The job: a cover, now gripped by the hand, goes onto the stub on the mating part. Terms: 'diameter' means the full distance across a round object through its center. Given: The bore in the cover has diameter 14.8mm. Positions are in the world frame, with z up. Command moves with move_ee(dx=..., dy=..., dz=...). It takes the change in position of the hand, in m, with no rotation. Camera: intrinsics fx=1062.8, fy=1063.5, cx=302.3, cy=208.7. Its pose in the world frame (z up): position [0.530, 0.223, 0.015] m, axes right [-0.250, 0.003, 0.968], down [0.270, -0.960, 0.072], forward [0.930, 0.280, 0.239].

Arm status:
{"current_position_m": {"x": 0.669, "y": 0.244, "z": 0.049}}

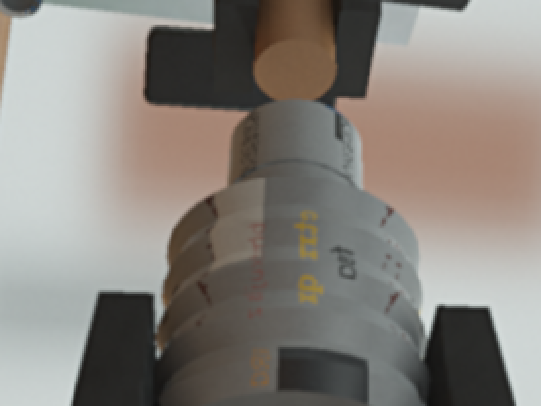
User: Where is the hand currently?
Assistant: {"x": 0.669, "y": 0.244, "z": 0.049}
